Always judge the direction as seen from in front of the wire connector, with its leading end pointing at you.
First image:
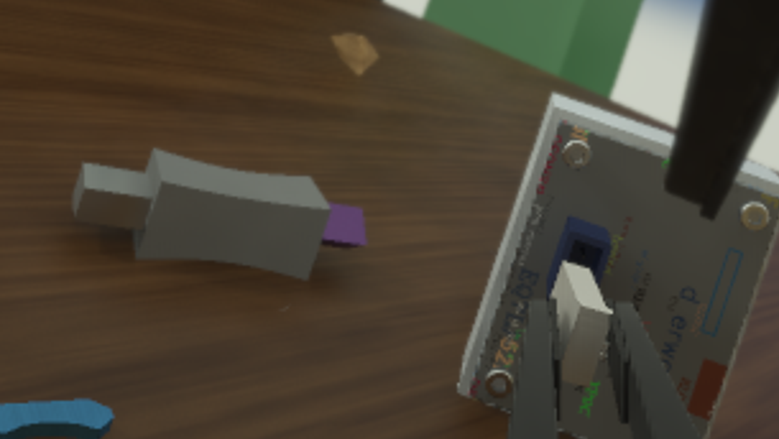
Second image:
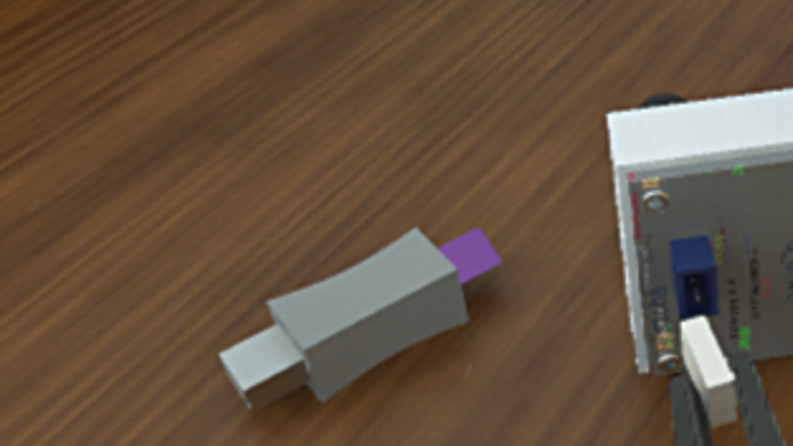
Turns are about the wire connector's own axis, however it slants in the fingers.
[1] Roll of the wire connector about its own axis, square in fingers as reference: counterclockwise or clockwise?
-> counterclockwise
